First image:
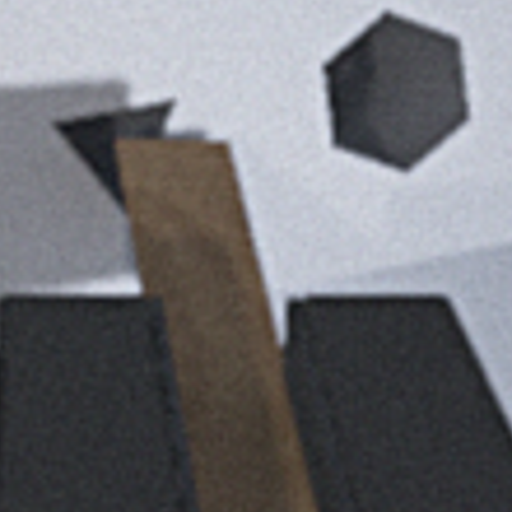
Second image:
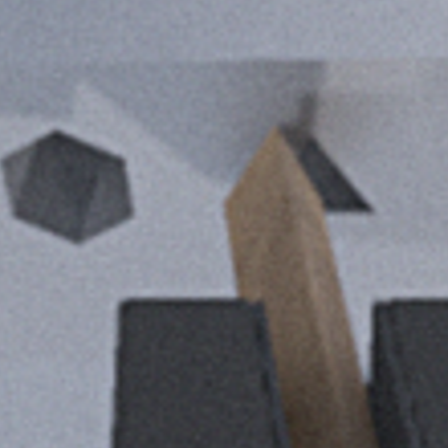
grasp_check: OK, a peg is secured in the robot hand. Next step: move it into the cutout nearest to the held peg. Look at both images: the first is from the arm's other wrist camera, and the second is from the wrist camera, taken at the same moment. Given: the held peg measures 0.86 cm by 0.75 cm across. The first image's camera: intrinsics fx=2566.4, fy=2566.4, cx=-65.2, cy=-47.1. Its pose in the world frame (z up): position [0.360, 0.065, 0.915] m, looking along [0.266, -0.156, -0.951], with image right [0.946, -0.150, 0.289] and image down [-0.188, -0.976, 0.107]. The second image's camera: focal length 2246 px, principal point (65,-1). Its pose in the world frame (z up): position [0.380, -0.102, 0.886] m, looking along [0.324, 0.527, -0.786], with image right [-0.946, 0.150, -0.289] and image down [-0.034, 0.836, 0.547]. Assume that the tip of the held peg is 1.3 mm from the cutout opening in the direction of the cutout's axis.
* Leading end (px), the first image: (171,169)
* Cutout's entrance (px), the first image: (119,147)
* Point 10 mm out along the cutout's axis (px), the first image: (155,174)
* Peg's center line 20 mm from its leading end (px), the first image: (197,295)
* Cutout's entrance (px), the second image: (316,187)
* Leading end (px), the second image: (273,176)
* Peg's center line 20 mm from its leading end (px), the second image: (295,285)
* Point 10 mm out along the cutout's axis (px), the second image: (305,261)
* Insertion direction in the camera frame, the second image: [0.19, -0.55, 0.81]
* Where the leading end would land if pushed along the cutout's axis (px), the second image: (274,167)
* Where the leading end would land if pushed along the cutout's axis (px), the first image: (167,166)

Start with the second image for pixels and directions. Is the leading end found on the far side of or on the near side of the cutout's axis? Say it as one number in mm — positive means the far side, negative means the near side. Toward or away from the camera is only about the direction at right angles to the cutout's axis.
-1.3

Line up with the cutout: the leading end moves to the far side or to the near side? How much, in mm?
1.3 mm to the far side

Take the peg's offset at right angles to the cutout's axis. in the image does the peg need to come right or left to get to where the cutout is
right

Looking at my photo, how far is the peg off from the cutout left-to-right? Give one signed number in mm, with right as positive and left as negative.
-3.9 mm

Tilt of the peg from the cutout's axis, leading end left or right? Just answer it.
Left

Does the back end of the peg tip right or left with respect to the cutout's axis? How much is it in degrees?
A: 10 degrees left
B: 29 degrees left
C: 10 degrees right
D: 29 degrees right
C

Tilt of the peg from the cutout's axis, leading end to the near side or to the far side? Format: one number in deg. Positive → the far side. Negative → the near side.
14

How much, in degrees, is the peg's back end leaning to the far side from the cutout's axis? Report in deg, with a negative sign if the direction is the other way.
-14

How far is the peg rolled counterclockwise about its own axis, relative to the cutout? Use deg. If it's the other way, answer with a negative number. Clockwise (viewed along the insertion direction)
-8

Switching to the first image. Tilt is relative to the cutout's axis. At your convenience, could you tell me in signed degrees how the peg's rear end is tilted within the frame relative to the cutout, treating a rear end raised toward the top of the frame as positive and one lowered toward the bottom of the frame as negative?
-13°

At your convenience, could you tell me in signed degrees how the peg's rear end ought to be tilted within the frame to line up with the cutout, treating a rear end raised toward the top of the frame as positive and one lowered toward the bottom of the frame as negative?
+13°
